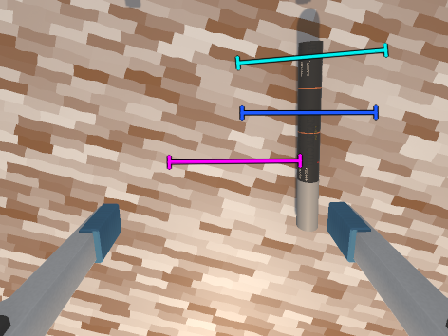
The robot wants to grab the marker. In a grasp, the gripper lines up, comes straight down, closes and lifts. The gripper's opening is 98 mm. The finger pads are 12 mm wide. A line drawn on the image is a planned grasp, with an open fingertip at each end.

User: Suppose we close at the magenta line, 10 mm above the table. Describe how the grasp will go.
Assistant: A finger hits the marker on the way in.
